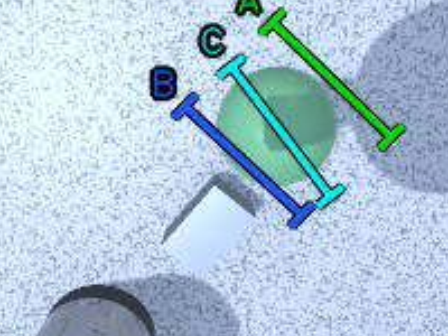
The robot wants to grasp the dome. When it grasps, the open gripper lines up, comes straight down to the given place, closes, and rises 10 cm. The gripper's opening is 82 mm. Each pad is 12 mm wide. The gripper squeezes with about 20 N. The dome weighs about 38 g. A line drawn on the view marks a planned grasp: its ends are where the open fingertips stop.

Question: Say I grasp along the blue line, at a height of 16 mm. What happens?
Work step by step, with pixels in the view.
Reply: Open fingertips: [184, 106] and [301, 215]
Way in: clear.
The fingers overlap it by 11 mm from their tips.
They meet a corner or a slope.
That's too steep for friction to hold.
Answer: It slips out of the fingers as they lift.
